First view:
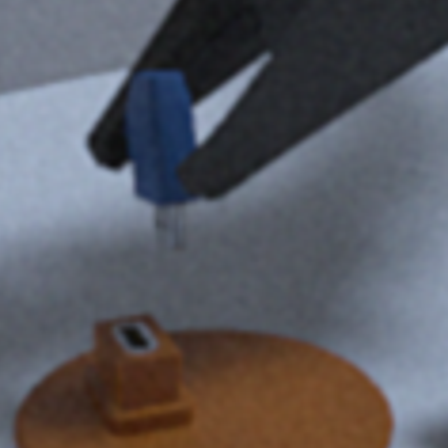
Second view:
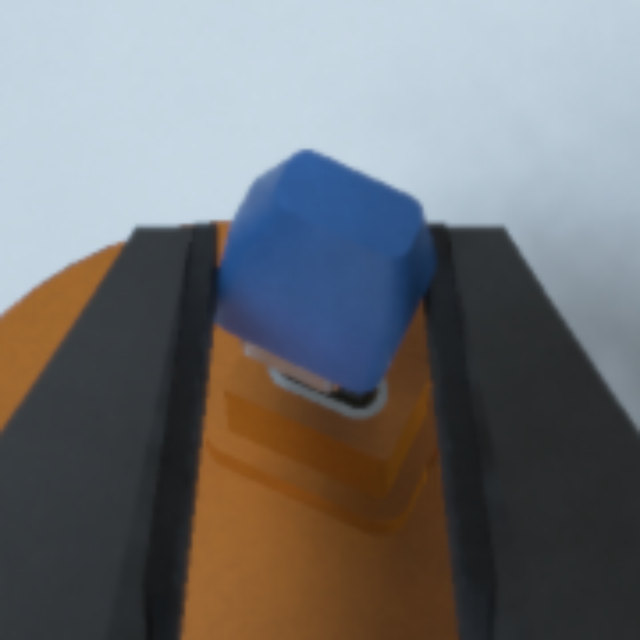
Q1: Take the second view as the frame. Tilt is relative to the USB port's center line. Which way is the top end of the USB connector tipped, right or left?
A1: It's tipped right.

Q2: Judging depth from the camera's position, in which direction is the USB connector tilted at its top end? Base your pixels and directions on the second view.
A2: Toward the camera's position

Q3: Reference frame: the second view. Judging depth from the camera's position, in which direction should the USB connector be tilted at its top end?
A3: Away from the camera's position

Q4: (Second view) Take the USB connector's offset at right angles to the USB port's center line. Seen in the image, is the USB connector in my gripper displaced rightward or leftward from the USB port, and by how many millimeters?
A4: Leftward, 3 mm

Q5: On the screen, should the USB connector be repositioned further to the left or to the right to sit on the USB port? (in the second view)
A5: It should be repositioned further to the right.

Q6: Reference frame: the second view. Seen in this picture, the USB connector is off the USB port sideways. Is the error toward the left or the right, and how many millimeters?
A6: Toward the left, 3 mm

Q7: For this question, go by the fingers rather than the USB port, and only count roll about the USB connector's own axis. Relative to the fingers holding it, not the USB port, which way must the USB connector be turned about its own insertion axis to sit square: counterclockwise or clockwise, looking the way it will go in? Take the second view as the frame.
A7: Counterclockwise

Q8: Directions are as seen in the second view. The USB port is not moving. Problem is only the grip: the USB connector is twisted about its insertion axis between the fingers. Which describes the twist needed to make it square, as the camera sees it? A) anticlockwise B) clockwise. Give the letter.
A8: A

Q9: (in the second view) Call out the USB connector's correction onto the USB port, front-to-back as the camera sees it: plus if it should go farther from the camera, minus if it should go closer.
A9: +6 mm

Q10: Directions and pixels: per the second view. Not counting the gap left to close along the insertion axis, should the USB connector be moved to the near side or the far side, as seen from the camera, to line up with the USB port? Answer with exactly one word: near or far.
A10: far

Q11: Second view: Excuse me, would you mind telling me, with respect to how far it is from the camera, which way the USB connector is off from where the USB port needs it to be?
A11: Too near the camera
